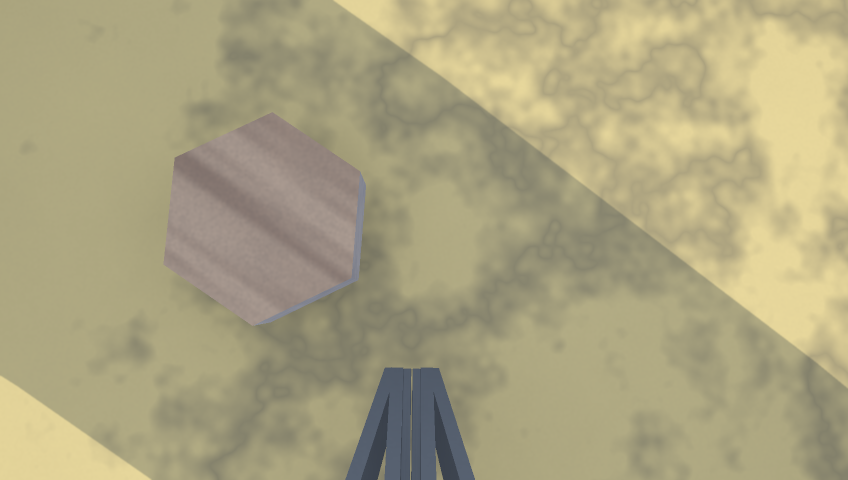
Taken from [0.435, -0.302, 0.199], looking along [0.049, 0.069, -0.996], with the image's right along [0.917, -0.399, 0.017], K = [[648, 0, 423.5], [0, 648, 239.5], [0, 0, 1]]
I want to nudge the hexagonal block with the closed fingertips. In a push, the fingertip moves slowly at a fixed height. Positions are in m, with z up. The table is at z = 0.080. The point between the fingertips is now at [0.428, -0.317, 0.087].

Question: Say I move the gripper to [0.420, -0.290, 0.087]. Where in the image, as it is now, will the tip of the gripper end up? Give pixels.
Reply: [306, 263]

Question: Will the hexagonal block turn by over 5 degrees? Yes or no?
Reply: No

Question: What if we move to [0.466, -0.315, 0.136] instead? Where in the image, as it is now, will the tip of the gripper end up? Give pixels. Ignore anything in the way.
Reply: [752, 285]

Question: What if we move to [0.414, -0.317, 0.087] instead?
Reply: [332, 421]

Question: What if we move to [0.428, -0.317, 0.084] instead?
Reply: [411, 384]
